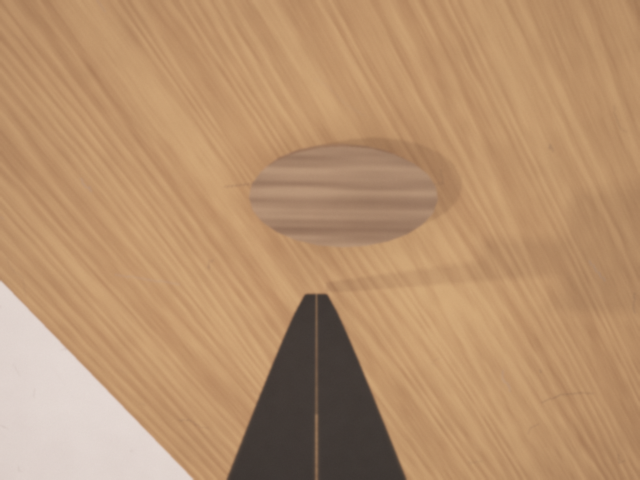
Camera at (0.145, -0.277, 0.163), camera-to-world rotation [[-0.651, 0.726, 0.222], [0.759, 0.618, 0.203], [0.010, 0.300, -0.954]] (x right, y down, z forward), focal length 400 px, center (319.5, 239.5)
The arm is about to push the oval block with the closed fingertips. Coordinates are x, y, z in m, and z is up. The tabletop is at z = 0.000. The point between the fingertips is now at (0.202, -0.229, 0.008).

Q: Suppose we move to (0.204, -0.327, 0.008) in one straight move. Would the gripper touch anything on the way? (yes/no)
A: no

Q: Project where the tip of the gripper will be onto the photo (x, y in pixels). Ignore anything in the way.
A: (114, 149)

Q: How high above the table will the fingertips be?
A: 0.008 m
